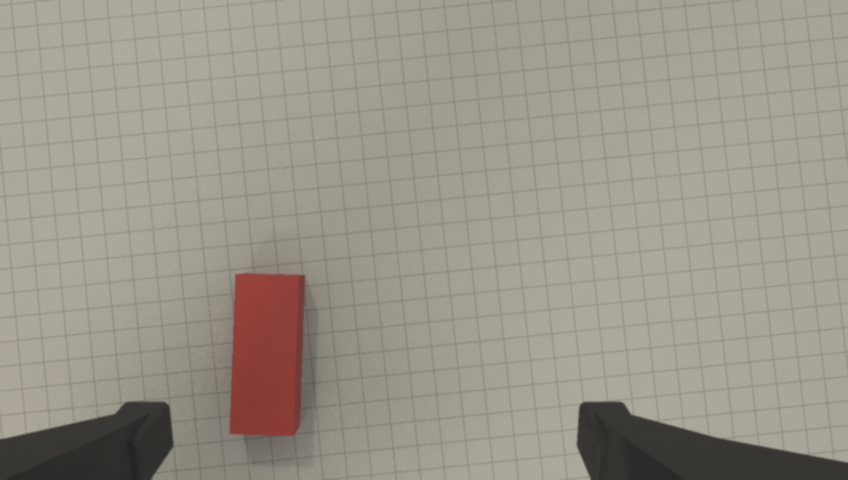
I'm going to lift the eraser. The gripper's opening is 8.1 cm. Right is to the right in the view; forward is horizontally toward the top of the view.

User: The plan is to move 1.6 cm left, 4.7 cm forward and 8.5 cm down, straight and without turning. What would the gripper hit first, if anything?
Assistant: Nothing

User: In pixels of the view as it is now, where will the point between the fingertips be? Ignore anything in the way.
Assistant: (346, 215)

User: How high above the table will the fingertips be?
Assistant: 1.2 cm

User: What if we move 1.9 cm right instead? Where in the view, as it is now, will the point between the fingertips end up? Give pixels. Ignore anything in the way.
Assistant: (471, 425)
